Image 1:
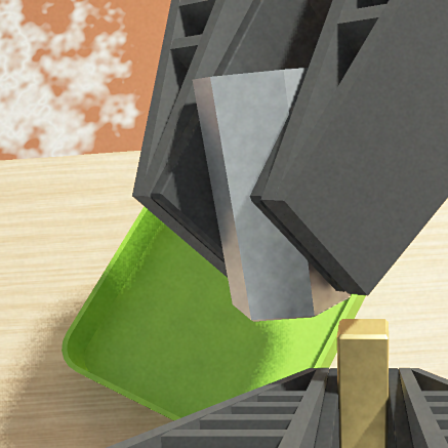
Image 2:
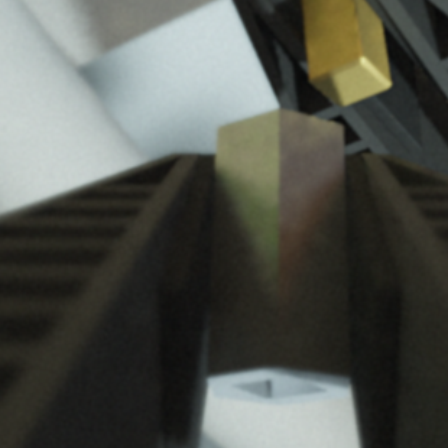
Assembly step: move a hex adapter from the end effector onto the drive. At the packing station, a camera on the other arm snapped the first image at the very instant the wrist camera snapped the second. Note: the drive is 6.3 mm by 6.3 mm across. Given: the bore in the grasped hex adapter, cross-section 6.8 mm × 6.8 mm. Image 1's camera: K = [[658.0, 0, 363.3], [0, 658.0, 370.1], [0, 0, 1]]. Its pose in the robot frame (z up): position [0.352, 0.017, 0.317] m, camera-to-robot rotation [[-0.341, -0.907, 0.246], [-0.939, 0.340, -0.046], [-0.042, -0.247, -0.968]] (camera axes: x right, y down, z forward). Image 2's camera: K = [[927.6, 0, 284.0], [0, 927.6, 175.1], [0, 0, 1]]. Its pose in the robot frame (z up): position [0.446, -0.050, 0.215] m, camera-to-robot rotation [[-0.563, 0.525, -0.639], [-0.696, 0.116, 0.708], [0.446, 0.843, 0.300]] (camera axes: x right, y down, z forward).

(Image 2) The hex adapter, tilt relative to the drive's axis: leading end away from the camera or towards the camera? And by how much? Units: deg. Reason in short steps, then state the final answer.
Leading end at (280, 141)
20 mm back along its center line: (279, 327)
If it were straight, that would be at (296, 323)
The difference has a component of 2.5 px away from the camera
At about 3.59 px/mm, that's 2.5 / 3.59 = 0.7 mm
Its rear end leans asin(0.7 / 20) = 2° that way, so its leading end points towards the camera
=> towards, 2 deg
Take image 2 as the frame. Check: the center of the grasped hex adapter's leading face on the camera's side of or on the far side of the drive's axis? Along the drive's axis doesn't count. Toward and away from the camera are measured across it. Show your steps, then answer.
Image 2: leading end at (280, 141), drive at (351, 86)
Image 1: leading end at (291, 302), drive at (363, 326)
Let g be the gap along the axis, d the offset away from image 2's camera, and s the offset to the right in image 2
s ≈ -7.8 mm
In image 2 it looks 4.7 mm out along the axis: 0.83 g + 0.55 d + 0.03 s = 4.7
In image 1 it looks 2.9 mm out along the axis: 0.93 g - 0.31 d - 0.17 s = 2.9
Solving: g = 3.1 mm, d = 4.3 mm
=> far side
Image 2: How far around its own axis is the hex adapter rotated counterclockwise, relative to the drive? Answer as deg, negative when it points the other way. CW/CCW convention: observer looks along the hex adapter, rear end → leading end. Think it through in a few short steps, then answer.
Across its leading end, its midline runs from (226, 156) to (339, 124)
Matched to the drive, that would run from (227, 157) to (338, 123)
So it's rolled about 2° clockwise
=> -2
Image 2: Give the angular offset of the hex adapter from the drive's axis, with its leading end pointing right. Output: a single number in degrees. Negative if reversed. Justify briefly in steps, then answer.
Leading end at (280, 141)
20 mm back along its center line: (279, 327)
If it were straight, that would be at (296, 323)
The difference has a component of 16.7 px left
At about 10.59 px/mm, that's 16.7 / 10.59 = 1.6 mm
Its rear end leans asin(1.6 / 20) = 5° that way, so its leading end points right
=> 5
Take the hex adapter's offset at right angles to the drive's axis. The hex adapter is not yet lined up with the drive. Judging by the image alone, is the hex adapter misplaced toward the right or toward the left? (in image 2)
Toward the left
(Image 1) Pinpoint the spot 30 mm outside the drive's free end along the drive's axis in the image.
(362, 60)
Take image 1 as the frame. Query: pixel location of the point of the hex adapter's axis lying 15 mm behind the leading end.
(273, 177)
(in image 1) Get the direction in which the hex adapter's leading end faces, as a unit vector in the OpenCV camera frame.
[0.09, 0.91, 0.41]
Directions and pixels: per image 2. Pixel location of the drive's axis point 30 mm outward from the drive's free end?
(388, 375)
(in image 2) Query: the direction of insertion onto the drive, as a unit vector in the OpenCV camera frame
[-0.07, -0.88, 0.48]
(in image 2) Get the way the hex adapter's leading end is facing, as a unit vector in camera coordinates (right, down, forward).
[0.00, -0.90, 0.44]
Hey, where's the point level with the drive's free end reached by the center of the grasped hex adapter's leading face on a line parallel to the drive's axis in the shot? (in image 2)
(278, 116)
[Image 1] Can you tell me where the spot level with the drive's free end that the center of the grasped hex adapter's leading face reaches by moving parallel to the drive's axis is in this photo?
(292, 326)
